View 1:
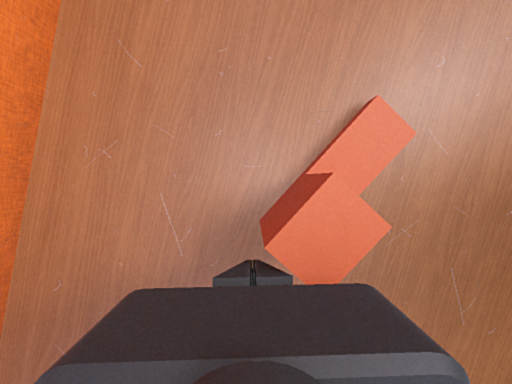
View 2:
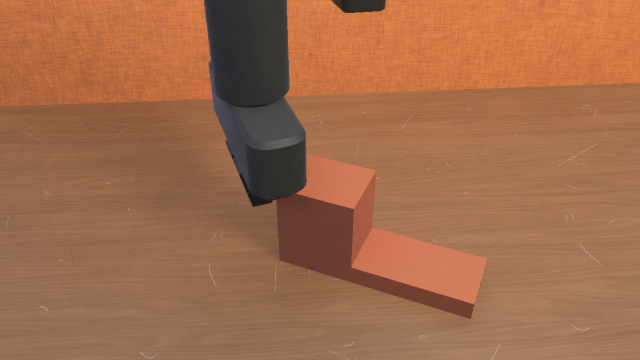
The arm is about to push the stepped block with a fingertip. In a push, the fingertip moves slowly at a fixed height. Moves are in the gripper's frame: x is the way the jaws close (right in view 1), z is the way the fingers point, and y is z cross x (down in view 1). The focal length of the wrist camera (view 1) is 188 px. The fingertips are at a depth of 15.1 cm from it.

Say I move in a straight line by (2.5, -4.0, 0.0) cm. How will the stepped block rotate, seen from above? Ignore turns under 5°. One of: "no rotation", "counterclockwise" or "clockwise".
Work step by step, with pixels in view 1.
The push goes from (252, 268) to (284, 219).
In view 1, it goes mostly up.
The center of mass is at (322, 203).
The push's line passes left of the center of mass.
Pushing up, left of the center of mass, turns it clockwise.
Answer: clockwise
